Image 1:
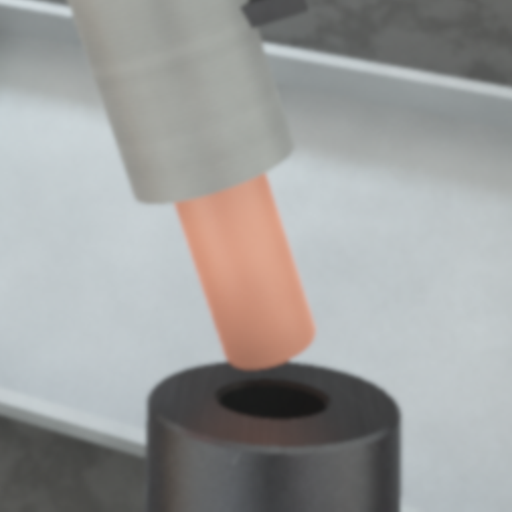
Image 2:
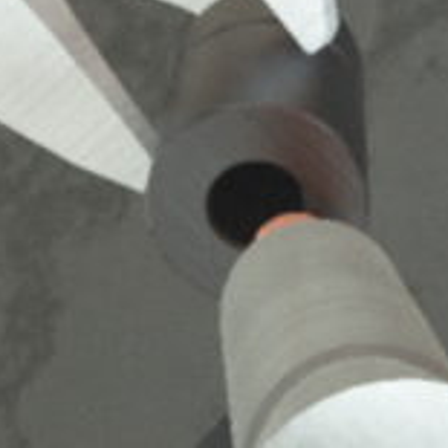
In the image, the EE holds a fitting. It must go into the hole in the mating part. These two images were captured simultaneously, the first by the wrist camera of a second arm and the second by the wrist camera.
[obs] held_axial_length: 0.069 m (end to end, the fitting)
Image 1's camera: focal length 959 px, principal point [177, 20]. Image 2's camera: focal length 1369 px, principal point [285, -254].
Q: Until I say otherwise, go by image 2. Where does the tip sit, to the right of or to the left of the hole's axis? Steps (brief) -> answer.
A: Tip at [294, 260], hole at [256, 207]
Gap along the axis ≈ 3.3 mm
Pushed straight in, it lands at [295, 241]
Its miss has a component of 40.9 px right
Scale that way ≈ 9.43 px/mm
Offset = 40.9 / 9.43 = 4.3 mm
Answer: right
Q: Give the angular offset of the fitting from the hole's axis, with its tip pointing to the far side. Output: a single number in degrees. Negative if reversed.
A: 20
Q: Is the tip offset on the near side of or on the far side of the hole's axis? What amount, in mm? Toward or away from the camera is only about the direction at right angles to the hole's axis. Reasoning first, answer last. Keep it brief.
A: Image 2: tip at [294, 260], hole at [256, 207]
Image 1: tip at [271, 344], hole at [272, 398]
Let g be the gap along the axis, d the offset away from image 2's camera, and s the offset to the right in image 2
s ≈ 4.3 mm
In image 2 it looks 4.9 mm out along the axis: 0.52 g + 0.85 d - 0.02 s = 4.9
In image 1 it looks 5.0 mm out along the axis: 0.95 g + 0.22 d + 0.24 s = 5.0
Solving: g = 3.3 mm, d = 3.9 mm
Answer: far side, 3.9 mm
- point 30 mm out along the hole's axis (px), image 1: [275, 81]
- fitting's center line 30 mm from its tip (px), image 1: [179, 64]
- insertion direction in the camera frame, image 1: [-0.02, 1.00, -0.04]
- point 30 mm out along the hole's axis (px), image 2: [238, 403]
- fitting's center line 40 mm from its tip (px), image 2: [340, 397]
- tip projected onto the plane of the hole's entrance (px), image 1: [270, 378]
